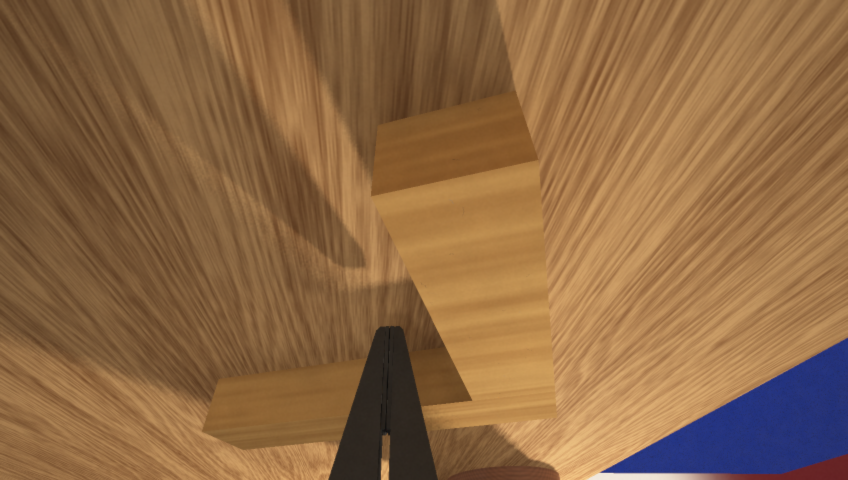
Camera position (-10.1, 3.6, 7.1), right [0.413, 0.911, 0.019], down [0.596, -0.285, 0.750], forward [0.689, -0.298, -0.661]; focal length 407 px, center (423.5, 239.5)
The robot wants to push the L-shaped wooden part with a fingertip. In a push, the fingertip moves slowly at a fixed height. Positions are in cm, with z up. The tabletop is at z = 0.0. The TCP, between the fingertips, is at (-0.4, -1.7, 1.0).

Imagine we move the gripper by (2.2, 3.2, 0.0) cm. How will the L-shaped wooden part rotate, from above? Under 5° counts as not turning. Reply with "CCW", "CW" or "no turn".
CW

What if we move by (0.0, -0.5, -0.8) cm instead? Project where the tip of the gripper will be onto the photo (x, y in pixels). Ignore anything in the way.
(378, 310)

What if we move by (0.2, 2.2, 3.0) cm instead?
(470, 426)

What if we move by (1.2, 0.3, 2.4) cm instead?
(416, 422)
